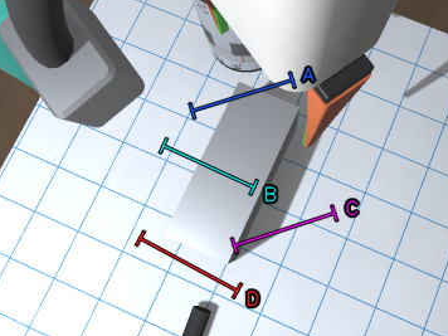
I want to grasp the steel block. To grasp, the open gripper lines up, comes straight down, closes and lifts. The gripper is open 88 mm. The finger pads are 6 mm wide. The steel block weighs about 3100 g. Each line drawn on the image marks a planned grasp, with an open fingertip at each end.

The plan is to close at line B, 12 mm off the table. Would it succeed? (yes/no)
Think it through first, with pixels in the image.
Open fingertips: [163, 145] and [253, 187]
Way in: a finger hits the steel block at [250, 183].
Answer: no
